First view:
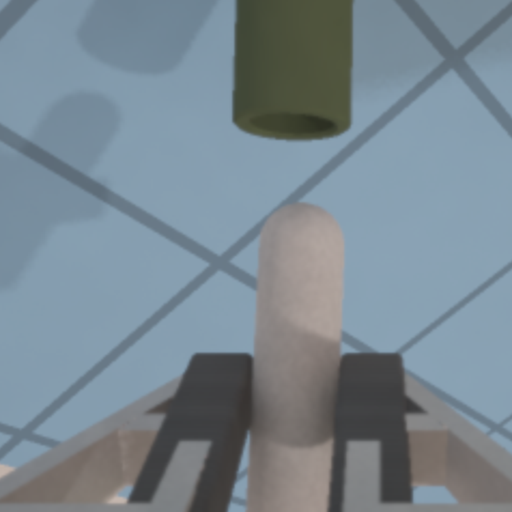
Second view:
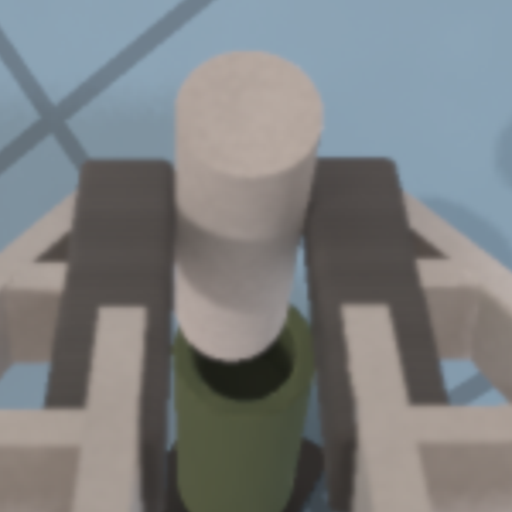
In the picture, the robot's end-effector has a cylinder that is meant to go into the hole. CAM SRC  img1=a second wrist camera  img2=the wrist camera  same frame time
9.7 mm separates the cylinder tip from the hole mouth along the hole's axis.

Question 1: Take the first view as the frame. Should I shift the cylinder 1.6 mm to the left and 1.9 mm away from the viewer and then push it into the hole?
Yes. It's already straight, so go ahead.
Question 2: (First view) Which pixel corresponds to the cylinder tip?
(303, 204)
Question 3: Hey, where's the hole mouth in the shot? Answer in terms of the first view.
(291, 126)
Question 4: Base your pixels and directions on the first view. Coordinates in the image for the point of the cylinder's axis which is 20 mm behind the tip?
(296, 377)
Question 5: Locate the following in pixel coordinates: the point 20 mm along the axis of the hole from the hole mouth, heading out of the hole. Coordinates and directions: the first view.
(287, 293)
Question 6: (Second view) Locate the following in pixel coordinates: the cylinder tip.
(229, 324)
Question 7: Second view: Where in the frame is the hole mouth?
(244, 350)
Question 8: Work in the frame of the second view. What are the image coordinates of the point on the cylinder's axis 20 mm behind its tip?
(238, 225)
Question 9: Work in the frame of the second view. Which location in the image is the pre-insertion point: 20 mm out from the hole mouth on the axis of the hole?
(252, 255)
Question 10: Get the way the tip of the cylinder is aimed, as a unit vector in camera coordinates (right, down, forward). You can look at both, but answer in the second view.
[-0.04, 0.47, 0.88]
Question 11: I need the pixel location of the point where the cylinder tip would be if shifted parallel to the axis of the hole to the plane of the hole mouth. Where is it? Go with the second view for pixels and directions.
(227, 366)
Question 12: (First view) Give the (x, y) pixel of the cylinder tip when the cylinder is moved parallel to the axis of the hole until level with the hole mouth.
(305, 122)
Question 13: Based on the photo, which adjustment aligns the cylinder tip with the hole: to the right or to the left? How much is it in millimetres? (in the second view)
1.6 mm right
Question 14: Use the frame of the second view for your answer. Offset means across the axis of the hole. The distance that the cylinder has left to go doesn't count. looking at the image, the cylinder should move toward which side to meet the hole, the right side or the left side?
the right side
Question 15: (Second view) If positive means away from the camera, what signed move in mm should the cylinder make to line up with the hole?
+1.8 mm
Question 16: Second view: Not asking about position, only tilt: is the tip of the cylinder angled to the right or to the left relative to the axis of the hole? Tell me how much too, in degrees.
1.1° left
